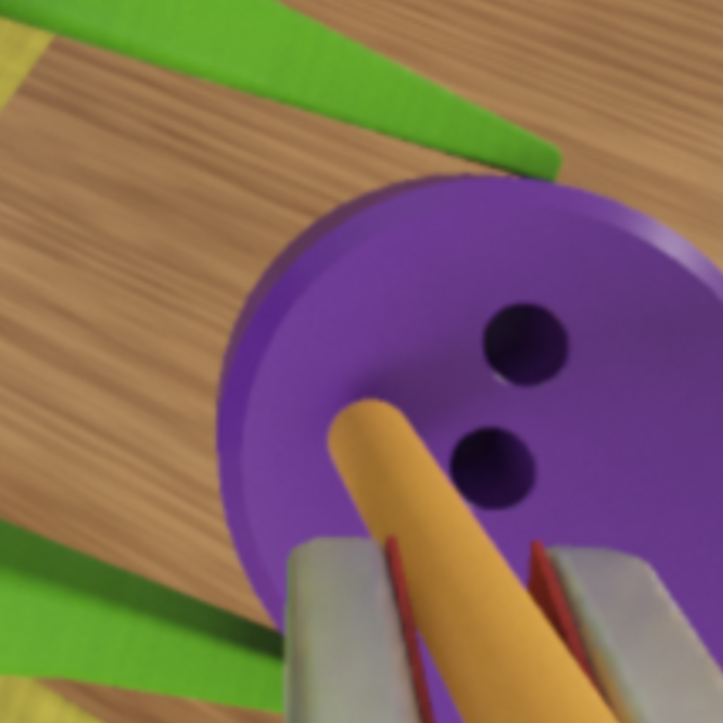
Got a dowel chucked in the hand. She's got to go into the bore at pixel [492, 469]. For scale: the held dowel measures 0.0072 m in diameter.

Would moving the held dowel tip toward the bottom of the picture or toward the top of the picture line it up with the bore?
down

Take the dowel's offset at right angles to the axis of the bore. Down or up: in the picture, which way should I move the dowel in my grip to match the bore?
down

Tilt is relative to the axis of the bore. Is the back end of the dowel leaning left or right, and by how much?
Right, 6°

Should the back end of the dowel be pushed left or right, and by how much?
Left, 6°

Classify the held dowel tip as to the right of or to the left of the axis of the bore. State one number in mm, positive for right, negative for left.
-11.4

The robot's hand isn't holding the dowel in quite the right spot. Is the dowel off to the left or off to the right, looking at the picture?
It's off to the left.

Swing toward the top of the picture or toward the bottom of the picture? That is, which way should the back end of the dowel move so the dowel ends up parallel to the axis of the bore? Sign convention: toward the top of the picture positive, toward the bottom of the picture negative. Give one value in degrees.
8

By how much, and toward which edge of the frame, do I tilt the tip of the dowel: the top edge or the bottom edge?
8° toward the bottom edge

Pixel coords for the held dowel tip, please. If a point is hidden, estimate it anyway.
(369, 440)

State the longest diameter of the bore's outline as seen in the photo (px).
87 px

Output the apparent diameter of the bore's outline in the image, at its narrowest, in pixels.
82 px

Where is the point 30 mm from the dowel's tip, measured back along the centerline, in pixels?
(487, 639)

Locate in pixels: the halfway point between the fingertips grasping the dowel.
(461, 564)

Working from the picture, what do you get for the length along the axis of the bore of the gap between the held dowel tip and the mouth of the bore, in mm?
4.4 mm

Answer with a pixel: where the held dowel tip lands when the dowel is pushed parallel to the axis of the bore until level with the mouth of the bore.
(362, 427)

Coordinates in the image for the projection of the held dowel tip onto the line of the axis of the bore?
(505, 484)

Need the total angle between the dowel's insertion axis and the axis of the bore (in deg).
10 deg
